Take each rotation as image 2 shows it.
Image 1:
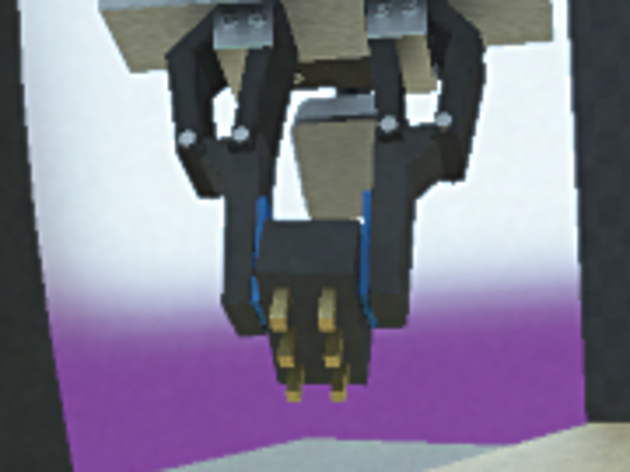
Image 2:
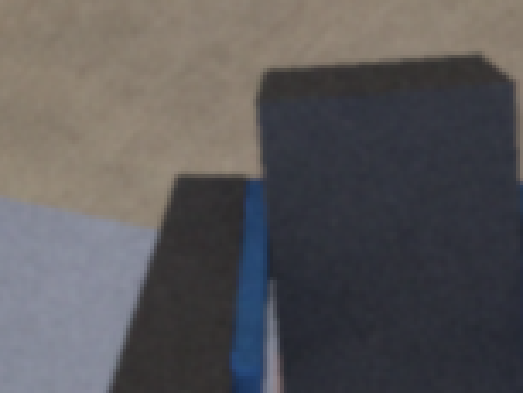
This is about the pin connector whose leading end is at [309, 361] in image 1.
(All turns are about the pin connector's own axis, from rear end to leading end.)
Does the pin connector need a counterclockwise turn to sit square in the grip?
no
